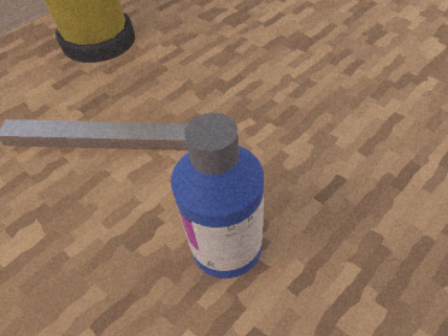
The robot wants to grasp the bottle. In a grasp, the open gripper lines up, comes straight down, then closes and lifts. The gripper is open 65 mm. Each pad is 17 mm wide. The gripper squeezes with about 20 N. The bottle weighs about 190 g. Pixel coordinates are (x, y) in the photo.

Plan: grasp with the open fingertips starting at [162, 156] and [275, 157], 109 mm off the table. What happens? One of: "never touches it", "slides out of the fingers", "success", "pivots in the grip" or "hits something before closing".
success
